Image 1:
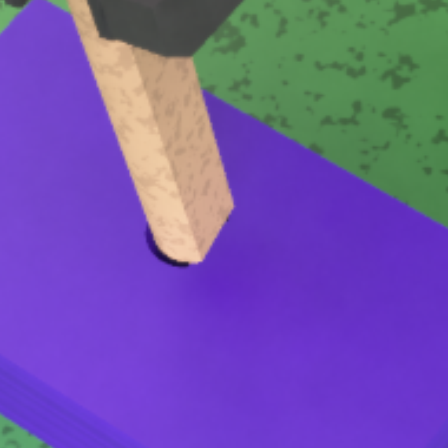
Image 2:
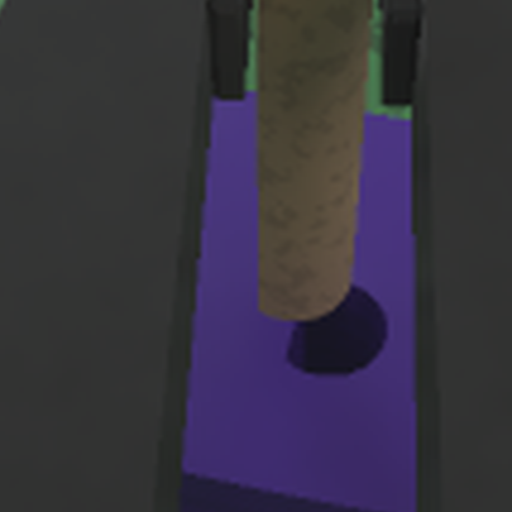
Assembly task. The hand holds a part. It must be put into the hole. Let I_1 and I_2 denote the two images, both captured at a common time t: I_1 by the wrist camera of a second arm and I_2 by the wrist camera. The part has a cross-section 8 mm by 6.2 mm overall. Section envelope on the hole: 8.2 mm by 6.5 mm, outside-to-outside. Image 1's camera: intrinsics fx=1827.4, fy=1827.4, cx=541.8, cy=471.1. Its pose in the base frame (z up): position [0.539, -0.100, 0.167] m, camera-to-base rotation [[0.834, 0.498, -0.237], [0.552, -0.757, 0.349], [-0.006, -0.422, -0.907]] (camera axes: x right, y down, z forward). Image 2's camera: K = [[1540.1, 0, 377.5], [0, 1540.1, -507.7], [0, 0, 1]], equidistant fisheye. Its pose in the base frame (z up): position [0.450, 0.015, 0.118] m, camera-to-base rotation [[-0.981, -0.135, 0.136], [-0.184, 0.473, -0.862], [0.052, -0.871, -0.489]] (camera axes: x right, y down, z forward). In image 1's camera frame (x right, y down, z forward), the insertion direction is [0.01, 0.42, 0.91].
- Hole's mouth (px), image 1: (188, 230)
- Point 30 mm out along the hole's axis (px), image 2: (344, 67)
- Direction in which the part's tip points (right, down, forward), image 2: [-0.05, 0.87, 0.49]
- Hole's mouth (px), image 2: (329, 327)
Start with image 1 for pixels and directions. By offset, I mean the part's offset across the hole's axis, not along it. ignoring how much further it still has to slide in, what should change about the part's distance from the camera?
make it farther
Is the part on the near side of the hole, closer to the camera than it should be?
Yes
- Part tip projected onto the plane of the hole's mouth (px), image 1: (205, 253)
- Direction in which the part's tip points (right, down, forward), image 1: [0.01, 0.42, 0.91]
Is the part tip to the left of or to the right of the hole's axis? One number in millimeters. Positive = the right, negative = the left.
0.8
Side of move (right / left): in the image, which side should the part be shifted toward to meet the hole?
Left
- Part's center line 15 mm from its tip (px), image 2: (296, 147)
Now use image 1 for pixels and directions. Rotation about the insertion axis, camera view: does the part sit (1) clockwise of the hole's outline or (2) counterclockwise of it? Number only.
2
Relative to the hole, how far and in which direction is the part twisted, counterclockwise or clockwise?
It's twisted 11° counterclockwise.
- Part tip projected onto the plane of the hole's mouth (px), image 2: (293, 306)
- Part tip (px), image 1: (196, 225)
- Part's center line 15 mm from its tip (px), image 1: (164, 128)
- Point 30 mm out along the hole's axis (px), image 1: (120, 27)
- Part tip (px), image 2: (293, 272)
